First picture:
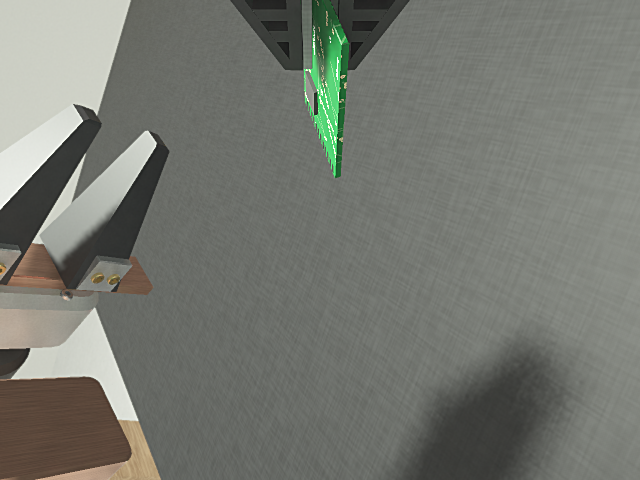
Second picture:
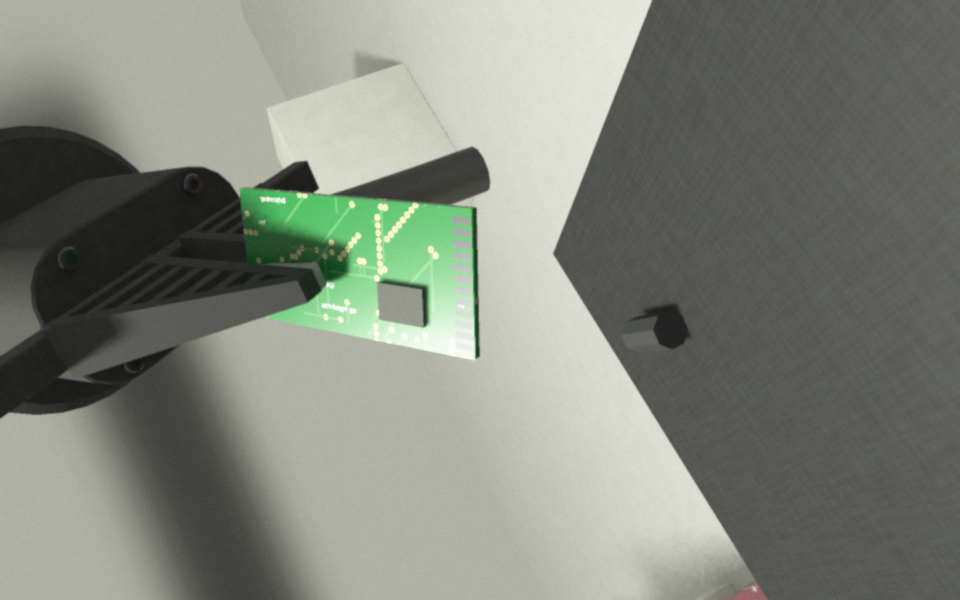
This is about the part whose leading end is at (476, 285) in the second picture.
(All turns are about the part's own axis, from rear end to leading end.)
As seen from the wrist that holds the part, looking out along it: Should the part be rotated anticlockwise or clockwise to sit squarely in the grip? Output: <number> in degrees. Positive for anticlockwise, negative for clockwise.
-19

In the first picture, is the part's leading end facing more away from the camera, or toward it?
Away

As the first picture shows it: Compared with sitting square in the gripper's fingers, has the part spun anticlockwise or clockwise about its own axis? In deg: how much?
Anticlockwise, 19°
